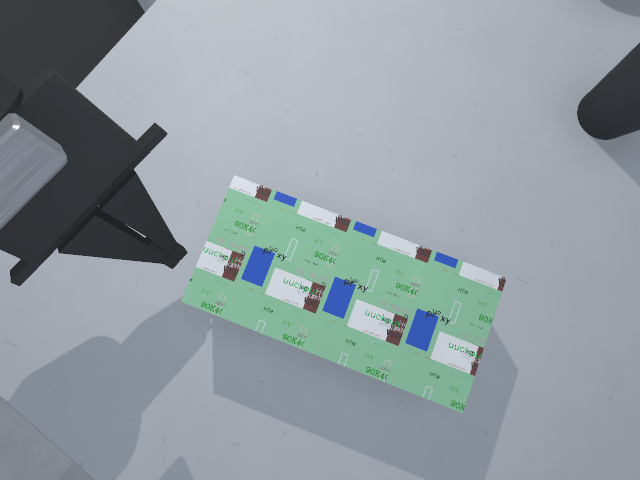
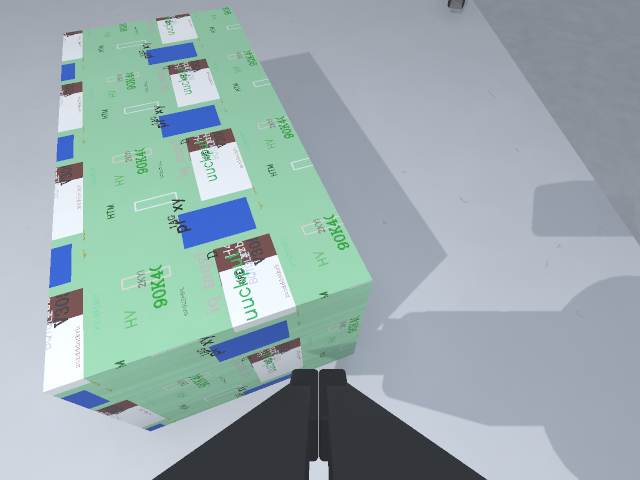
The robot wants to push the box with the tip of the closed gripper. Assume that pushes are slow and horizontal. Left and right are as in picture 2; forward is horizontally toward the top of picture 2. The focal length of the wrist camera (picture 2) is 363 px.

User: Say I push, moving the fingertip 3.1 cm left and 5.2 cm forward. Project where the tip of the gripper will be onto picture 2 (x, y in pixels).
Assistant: (242, 251)

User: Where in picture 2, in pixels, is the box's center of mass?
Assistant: (197, 181)

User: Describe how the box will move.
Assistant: It slides along with almost no turn.
